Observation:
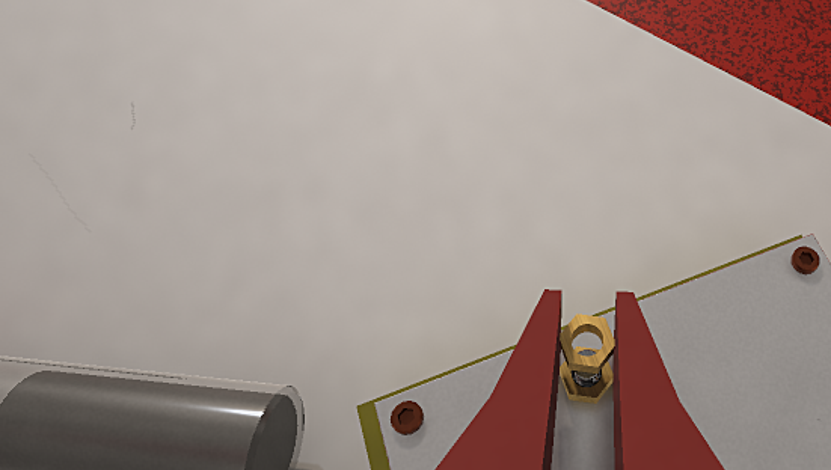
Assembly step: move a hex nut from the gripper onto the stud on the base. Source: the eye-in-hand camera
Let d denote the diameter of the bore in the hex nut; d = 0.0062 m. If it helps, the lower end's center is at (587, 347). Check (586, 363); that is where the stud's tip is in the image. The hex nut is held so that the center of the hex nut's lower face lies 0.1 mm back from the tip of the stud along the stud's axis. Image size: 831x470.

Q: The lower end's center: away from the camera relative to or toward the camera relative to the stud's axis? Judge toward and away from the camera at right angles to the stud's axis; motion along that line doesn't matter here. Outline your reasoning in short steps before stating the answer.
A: Lower end at (587, 347), stud at (586, 363)
Gap along the axis ≈ 0.1 mm
Pushed straight on, it lands at (587, 347)
Its miss has a component of 15.9 px away from the camera
Scale that way ≈ 5.11 px/mm
Offset = 15.9 / 5.11 = 3.1 mm
Answer: Away
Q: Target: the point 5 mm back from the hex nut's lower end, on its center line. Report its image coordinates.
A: (587, 340)
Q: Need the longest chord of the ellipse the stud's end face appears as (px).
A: 30 px
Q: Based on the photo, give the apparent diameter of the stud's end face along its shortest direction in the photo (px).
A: 29 px
